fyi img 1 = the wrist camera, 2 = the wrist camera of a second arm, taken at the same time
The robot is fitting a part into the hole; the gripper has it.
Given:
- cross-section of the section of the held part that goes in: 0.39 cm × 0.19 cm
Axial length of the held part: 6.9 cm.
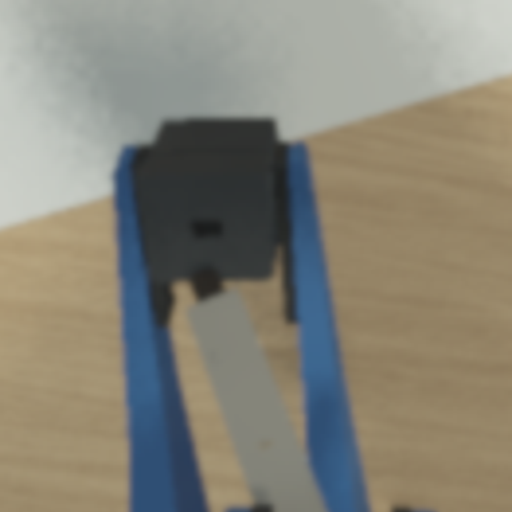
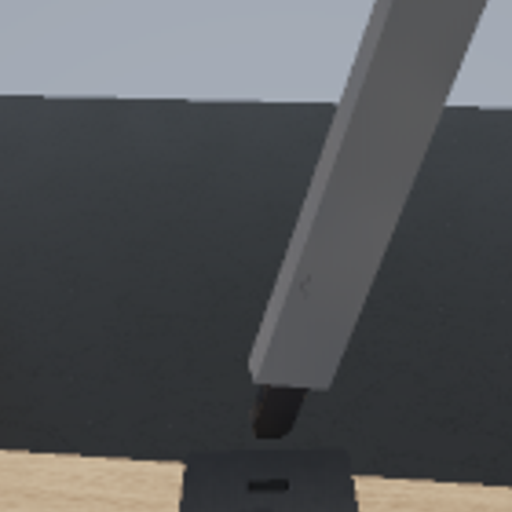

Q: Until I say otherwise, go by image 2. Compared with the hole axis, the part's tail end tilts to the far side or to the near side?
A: near side
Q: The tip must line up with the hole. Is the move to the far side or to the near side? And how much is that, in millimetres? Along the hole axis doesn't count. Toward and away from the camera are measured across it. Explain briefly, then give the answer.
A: Image 2: tip at (266, 434), hole at (268, 485)
Image 1: tip at (202, 274), hole at (206, 229)
Let g be the gap along the axis, d the offset away from image 2's camera, and s the offset to the right in image 2
s ≈ -0.1 mm
In image 2 it looks 4.8 mm out along the axis: 0.87 g + 0.5 d = 4.8
In image 1 it looks 5.6 mm out along the axis: 0.41 g - 0.86 d - 0.31 s = 5.6
Solving: g = 7.3 mm, d = -3.0 mm
Answer: 3.0 mm to the far side
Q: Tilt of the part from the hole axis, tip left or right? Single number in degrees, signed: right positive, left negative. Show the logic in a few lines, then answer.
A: Tip at (266, 434)
30 mm back along its center line: (378, 138)
If it were straight, that would be at (258, 98)
The difference has a component of 116.4 px right
At about 12.89 px/mm, that's 116.4 / 12.89 = 9.0 mm
Its tail end leans asin(9.0 / 30) = 17° that way, so its tip points left
Answer: -17
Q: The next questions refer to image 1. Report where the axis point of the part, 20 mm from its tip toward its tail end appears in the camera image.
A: (239, 373)
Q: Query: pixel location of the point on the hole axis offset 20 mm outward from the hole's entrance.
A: (188, 296)
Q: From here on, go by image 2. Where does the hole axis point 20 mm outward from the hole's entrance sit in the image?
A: (263, 293)
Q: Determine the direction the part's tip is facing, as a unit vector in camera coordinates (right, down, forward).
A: [-0.30, 0.72, 0.63]
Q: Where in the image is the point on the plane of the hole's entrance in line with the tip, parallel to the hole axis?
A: (267, 501)
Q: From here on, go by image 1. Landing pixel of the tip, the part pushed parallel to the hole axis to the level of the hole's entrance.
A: (208, 250)
